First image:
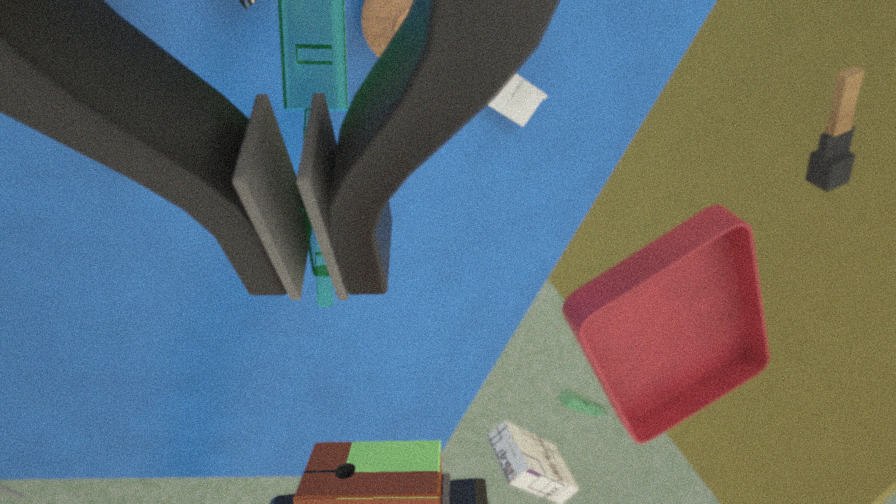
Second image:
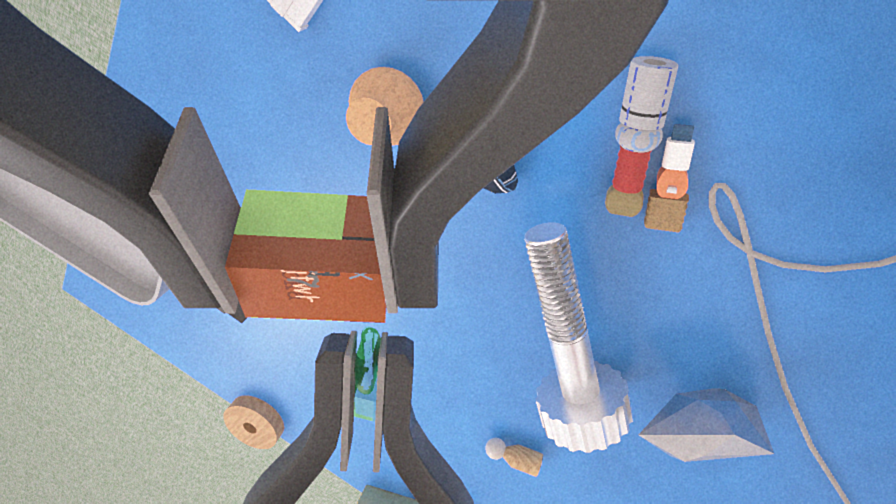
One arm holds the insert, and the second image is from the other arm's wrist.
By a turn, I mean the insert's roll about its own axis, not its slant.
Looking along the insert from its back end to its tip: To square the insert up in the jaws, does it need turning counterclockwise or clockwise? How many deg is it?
Clockwise, 12°
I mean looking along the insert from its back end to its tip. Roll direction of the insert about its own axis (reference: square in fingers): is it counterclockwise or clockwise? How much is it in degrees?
Counterclockwise, 12°
